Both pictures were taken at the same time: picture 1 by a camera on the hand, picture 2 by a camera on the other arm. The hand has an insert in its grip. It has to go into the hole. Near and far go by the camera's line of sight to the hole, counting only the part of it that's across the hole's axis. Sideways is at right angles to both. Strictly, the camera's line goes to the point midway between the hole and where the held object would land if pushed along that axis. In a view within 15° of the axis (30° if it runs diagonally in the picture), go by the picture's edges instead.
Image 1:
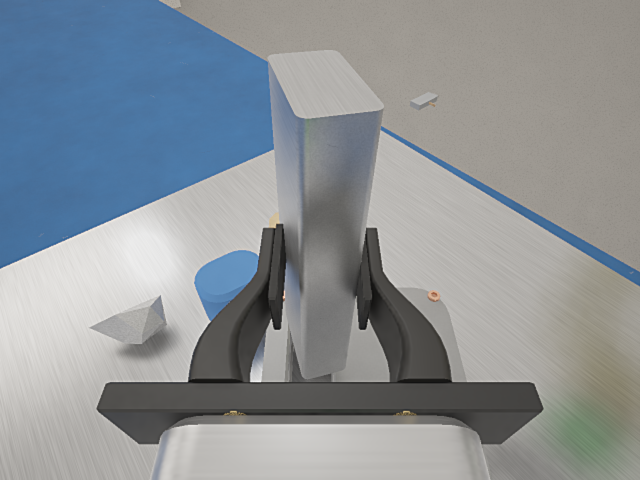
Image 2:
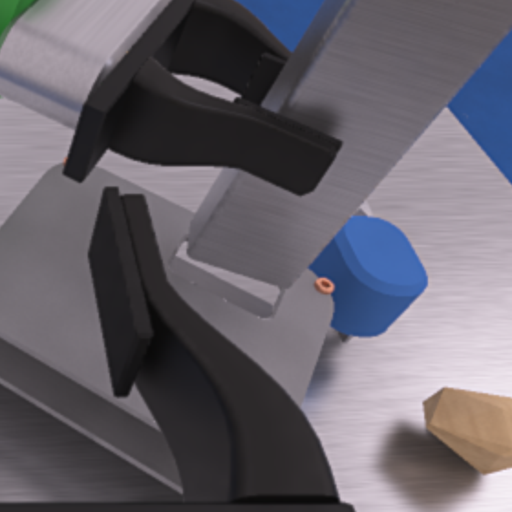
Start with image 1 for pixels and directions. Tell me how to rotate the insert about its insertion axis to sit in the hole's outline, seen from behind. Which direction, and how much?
Clockwise, 16 degrees

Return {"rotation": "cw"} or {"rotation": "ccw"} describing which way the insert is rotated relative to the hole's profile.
{"rotation": "ccw"}

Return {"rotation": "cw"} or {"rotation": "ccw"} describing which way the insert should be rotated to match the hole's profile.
{"rotation": "cw"}

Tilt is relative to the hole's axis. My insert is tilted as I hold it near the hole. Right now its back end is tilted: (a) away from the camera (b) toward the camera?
a

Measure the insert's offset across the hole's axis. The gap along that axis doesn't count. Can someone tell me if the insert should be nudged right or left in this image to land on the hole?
It should be nudged left.

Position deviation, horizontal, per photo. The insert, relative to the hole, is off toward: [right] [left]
Right

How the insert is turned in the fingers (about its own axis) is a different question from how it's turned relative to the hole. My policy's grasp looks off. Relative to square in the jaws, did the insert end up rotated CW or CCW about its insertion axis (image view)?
CCW
